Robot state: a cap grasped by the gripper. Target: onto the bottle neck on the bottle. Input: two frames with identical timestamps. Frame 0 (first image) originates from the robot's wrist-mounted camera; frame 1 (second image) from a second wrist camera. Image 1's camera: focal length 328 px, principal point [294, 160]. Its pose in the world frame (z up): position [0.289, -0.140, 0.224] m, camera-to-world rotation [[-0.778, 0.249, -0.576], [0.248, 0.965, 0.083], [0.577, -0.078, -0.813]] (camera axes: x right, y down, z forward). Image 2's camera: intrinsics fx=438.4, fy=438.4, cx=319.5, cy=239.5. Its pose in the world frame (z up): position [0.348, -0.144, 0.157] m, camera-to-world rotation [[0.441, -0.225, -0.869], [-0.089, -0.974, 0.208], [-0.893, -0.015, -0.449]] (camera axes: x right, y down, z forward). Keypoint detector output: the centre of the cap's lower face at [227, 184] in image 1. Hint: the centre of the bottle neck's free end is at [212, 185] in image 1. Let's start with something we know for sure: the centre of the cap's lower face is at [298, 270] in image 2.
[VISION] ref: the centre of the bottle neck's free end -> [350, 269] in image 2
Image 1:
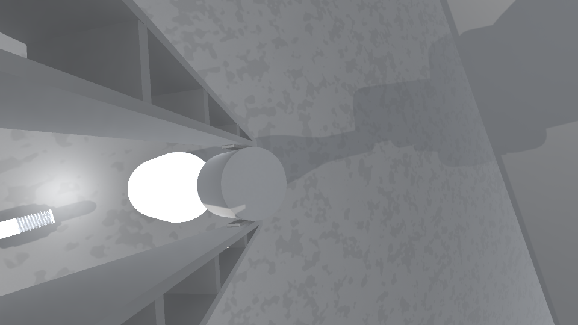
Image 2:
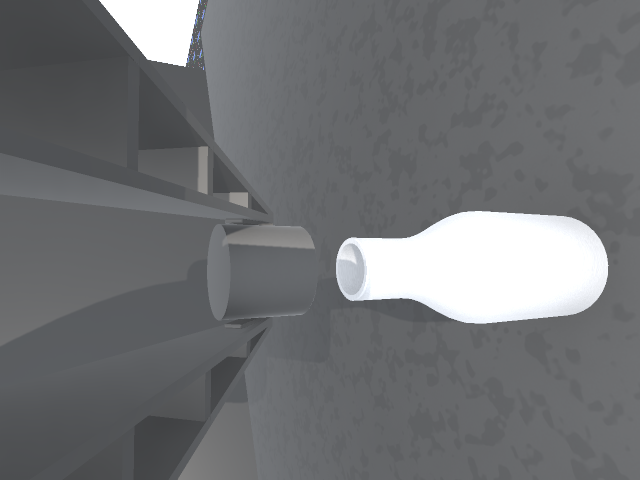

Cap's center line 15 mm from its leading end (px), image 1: [246, 183]
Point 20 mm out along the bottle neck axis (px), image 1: [233, 184]
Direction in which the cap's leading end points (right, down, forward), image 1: [-0.58, 0.08, 0.81]
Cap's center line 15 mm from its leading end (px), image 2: [245, 271]
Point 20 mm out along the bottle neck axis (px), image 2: [286, 270]
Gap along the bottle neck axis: 16.6 mm
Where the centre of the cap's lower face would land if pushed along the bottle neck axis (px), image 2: [351, 269]
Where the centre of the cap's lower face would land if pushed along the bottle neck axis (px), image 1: [211, 185]

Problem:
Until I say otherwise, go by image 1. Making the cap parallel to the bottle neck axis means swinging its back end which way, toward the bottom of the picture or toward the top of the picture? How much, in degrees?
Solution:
0°

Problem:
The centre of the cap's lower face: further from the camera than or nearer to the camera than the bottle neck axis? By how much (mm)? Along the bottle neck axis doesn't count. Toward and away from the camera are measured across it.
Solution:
0.6 mm nearer

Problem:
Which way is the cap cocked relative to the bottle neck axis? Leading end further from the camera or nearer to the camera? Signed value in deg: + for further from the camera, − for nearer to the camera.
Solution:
0
